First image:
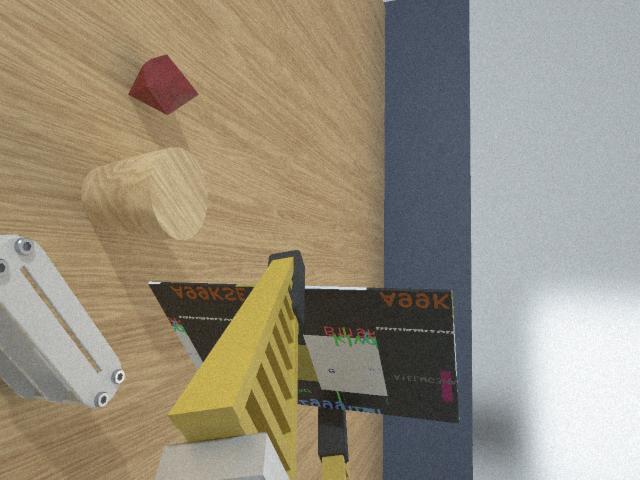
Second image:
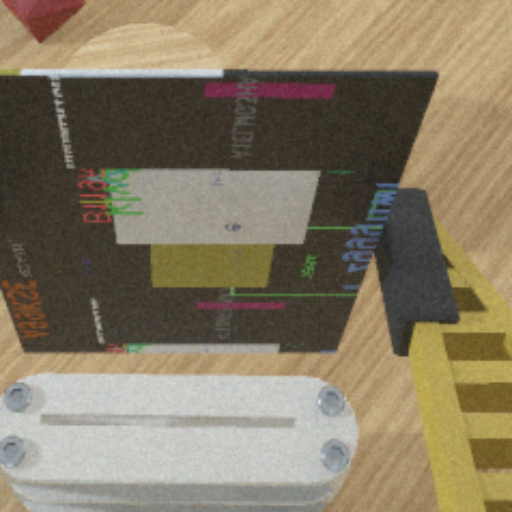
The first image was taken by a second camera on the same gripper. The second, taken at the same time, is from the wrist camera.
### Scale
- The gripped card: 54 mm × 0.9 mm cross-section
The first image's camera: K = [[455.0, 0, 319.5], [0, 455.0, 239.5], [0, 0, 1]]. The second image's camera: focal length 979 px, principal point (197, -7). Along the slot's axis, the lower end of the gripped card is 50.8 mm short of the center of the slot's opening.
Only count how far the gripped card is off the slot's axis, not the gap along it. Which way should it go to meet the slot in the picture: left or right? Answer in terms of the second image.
Left
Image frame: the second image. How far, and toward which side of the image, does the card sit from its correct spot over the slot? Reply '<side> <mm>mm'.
right 2.5mm
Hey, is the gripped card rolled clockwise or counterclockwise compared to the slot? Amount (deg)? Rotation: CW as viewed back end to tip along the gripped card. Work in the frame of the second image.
Counterclockwise, 1°
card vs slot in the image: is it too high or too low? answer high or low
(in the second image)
low
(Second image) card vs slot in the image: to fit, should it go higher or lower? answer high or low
high
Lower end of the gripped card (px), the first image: (182, 343)
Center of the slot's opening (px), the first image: (65, 325)
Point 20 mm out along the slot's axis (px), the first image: (108, 328)
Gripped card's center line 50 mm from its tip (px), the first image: (327, 354)
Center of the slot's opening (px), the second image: (168, 421)
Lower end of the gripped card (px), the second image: (180, 350)
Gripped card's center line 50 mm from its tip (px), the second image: (181, 223)
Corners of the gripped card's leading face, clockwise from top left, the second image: (32, 348), (327, 347), (328, 353), (32, 353)
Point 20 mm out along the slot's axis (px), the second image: (167, 392)
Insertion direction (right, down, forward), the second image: [-0.02, 0.62, 0.78]
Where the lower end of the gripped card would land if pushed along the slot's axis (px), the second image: (180, 431)
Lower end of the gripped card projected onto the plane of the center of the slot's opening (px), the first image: (65, 334)
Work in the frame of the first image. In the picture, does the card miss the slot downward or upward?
It misses downward in the picture.
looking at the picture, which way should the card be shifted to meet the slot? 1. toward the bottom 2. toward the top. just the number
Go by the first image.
2
